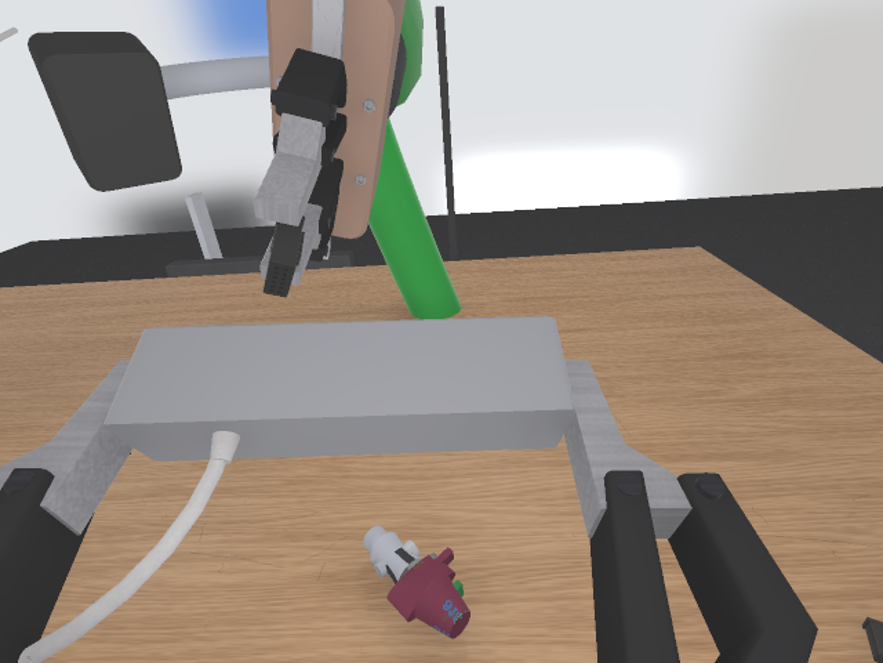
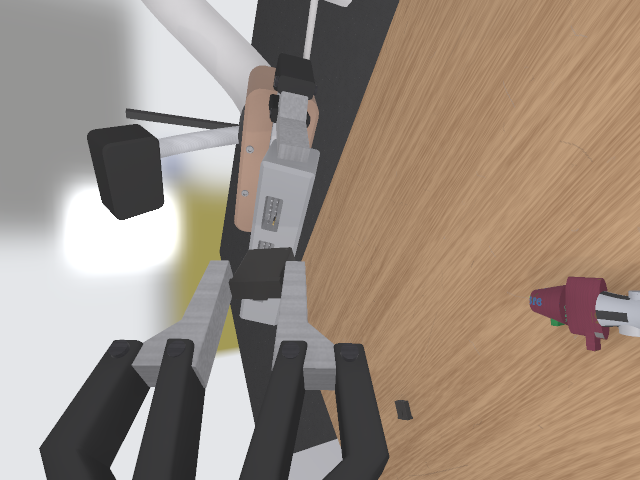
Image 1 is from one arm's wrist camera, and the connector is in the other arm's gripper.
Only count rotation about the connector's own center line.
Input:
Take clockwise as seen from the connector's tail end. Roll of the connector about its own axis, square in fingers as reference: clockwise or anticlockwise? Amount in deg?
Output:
anticlockwise, 11 degrees
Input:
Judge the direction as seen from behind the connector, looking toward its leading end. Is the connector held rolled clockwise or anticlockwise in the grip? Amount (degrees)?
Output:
anticlockwise, 11 degrees
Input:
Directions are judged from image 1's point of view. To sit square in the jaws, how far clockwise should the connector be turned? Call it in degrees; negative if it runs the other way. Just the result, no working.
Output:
-11
